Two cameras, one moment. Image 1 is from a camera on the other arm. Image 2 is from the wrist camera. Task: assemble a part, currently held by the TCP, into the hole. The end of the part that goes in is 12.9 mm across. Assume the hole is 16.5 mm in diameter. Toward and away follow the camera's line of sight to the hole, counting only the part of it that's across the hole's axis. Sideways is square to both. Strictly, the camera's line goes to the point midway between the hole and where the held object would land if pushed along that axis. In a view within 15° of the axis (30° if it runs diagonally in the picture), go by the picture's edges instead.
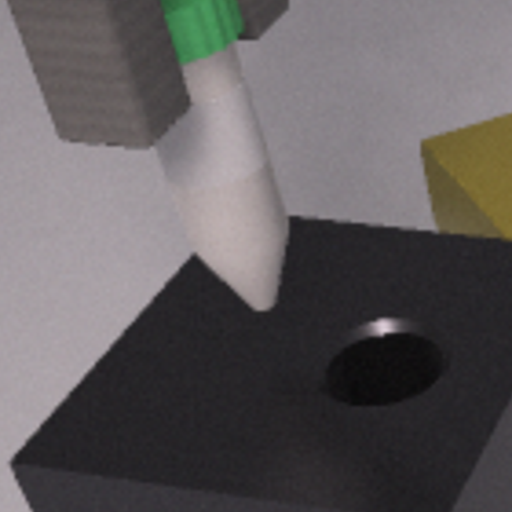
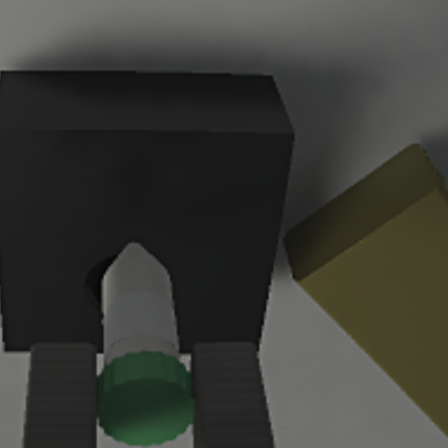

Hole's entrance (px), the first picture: (383, 361)
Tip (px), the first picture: (263, 303)
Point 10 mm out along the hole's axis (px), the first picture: (369, 303)
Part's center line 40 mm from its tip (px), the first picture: (174, 33)
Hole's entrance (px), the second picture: (127, 287)
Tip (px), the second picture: (133, 248)
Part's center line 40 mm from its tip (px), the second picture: (144, 388)
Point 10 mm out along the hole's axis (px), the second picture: (129, 318)
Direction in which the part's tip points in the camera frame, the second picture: [-0.01, -0.58, 0.81]
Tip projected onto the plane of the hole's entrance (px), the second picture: (132, 227)
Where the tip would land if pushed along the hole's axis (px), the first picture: (276, 345)

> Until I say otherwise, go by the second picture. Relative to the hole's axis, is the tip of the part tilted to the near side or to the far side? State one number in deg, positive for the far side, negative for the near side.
2

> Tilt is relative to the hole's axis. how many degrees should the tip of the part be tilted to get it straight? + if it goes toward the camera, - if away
+2°

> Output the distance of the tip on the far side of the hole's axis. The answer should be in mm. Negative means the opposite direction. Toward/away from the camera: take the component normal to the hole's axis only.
-16.2

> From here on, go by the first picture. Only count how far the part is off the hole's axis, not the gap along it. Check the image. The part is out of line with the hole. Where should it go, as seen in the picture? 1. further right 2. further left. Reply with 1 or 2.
1

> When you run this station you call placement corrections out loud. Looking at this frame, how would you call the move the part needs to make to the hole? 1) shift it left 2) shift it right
2
